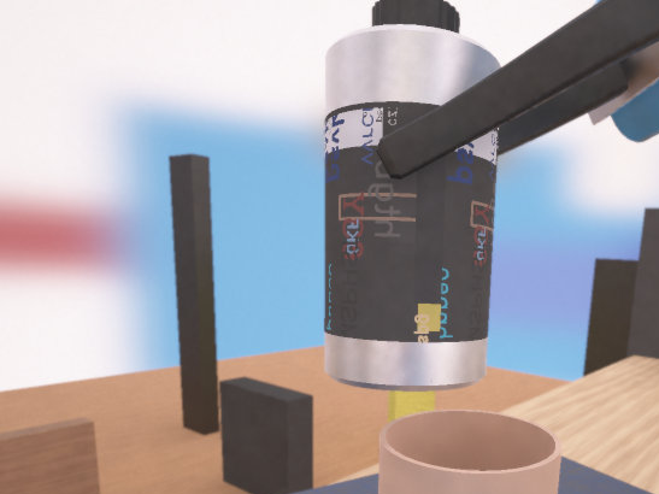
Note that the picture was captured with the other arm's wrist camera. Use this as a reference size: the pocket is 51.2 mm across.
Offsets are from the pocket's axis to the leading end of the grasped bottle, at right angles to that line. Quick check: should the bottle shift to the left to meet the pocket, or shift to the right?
It should shift to the right.

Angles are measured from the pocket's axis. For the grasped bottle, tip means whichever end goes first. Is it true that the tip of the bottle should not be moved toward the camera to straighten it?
Yes

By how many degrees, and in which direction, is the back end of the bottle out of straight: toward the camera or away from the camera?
3°, away from the camera

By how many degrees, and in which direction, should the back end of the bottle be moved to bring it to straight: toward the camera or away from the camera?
3°, toward the camera

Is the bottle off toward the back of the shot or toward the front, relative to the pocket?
Toward the back
